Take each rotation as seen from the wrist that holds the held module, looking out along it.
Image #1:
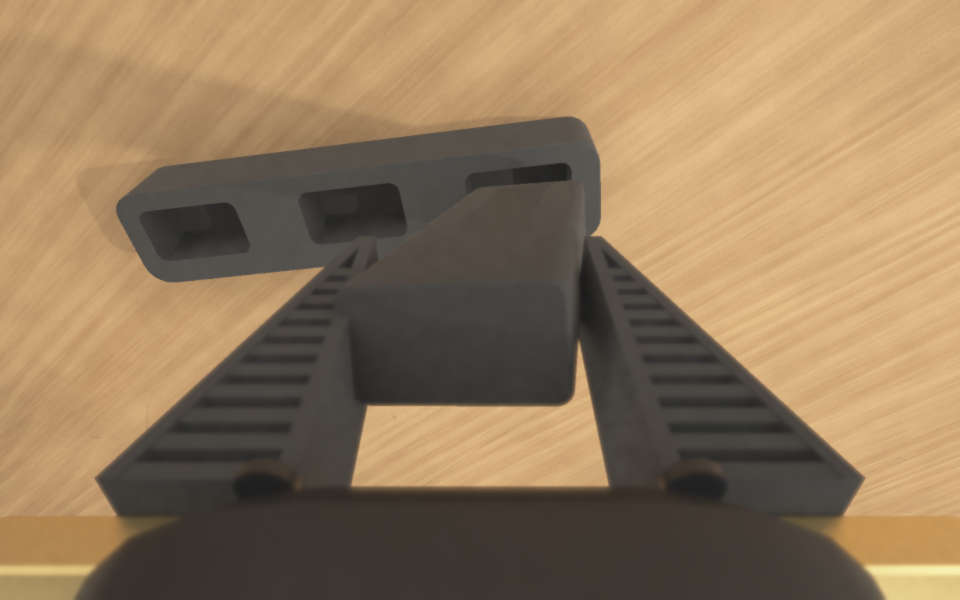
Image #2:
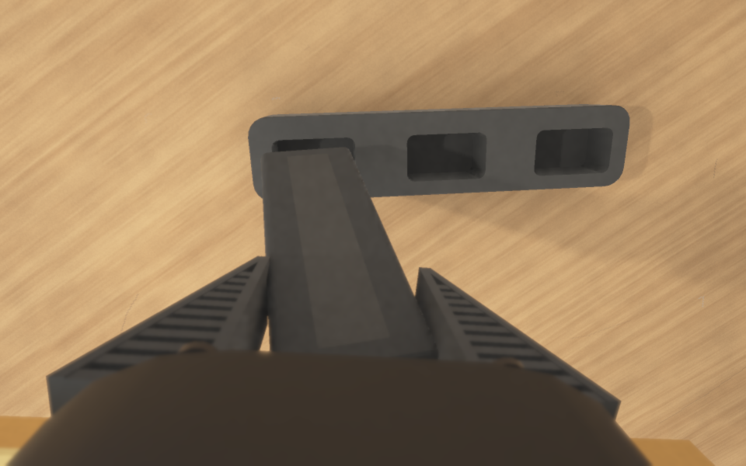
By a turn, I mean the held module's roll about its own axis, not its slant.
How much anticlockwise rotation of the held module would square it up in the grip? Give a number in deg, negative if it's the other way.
-5.7
